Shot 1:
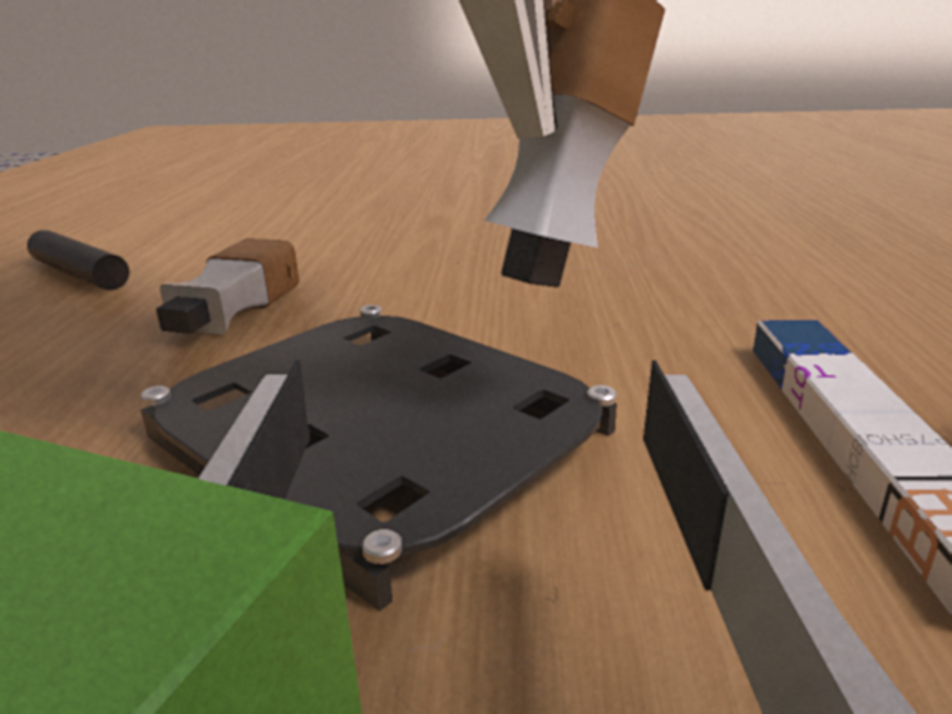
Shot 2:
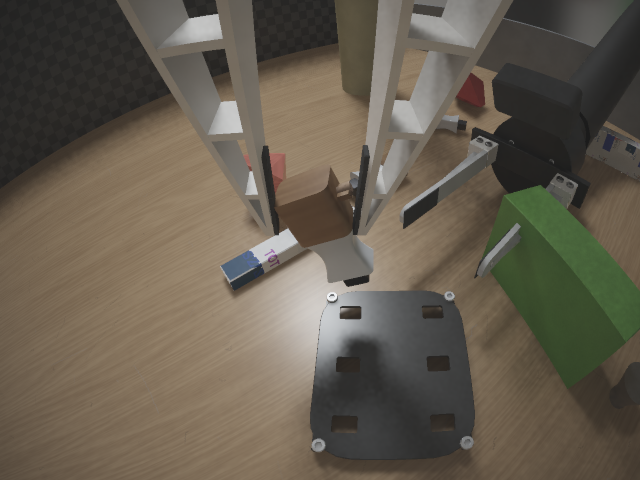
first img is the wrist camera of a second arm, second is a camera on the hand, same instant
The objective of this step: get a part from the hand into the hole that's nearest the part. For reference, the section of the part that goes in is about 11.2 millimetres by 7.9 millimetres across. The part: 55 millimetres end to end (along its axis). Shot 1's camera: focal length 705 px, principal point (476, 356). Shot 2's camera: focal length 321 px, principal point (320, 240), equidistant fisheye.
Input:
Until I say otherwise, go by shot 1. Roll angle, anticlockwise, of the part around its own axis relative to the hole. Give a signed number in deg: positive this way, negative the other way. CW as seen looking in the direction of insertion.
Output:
0

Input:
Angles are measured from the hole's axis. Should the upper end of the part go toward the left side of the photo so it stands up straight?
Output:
Yes

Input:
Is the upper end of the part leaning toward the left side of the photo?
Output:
No

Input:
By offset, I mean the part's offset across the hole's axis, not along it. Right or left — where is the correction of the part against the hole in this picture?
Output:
Right

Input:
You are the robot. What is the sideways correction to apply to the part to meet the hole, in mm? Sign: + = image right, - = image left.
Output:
+2.6 mm

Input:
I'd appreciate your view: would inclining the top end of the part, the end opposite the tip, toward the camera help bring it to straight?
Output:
Yes

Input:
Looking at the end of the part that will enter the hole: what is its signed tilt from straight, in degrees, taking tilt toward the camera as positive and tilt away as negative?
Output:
15°

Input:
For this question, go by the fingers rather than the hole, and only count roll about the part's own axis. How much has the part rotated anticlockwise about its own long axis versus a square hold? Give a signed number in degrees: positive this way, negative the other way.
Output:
-8

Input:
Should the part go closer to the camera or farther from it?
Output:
Farther

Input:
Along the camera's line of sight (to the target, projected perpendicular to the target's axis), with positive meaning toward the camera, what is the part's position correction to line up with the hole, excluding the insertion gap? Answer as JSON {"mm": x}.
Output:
{"mm": -3.5}
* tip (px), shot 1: (530, 281)
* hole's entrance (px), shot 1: (541, 403)
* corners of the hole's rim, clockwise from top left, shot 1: (510, 408), (542, 388), (571, 399), (540, 420)
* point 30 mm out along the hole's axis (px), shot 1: (543, 276)
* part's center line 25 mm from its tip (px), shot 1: (561, 155)
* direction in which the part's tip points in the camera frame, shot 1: [-0.23, 0.95, 0.20]
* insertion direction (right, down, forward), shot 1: [0.03, 0.90, 0.44]
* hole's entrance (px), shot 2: (350, 312)
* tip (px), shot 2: (358, 278)
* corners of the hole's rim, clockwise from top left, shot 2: (340, 306), (361, 306), (361, 319), (339, 319)
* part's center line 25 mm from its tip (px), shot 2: (336, 241)
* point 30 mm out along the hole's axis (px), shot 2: (348, 278)
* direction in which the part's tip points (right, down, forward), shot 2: [0.44, 0.67, 0.59]
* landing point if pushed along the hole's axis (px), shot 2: (358, 312)
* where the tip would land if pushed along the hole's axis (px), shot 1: (529, 411)
